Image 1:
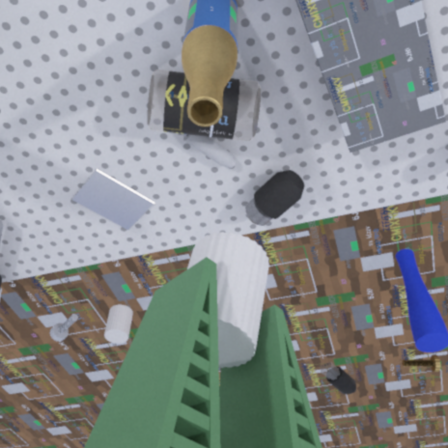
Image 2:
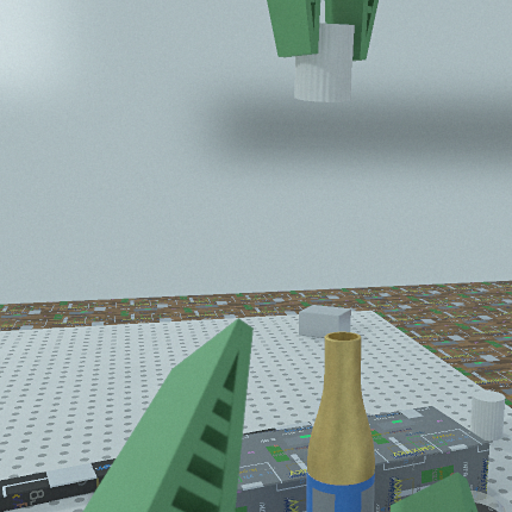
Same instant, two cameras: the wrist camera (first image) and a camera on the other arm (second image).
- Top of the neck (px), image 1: (204, 112)
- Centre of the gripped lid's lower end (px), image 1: (230, 259)
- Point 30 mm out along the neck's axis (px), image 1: (200, 160)
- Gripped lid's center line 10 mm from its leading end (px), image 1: (223, 290)
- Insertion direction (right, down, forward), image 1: [0.01, -0.65, 0.76]
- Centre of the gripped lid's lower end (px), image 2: (322, 98)
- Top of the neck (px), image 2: (343, 336)
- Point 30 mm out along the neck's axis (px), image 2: (344, 252)
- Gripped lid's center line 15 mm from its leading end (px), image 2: (324, 53)
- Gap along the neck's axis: 82.2 mm
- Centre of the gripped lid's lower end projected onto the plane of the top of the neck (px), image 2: (320, 328)
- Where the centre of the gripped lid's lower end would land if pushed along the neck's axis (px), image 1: (232, 93)

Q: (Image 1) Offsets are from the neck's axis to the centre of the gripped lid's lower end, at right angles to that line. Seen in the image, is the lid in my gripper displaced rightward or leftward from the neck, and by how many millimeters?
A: Rightward, 10.0 mm

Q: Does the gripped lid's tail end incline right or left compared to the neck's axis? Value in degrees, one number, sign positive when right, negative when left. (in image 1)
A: -9

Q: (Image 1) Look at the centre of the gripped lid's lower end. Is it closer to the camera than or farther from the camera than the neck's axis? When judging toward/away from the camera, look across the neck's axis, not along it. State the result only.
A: Closer

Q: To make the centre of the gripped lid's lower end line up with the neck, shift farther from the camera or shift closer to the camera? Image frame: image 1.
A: Farther

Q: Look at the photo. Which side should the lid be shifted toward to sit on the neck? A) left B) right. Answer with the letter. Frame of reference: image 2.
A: B
